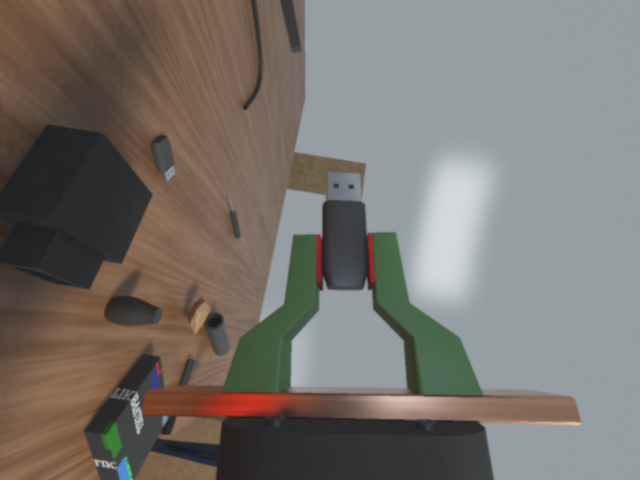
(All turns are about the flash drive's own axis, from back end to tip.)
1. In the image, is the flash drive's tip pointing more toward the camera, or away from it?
away

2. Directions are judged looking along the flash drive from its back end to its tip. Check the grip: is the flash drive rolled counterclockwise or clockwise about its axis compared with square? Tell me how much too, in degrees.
clockwise, 9.7 degrees

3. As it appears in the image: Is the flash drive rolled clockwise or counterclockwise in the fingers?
clockwise
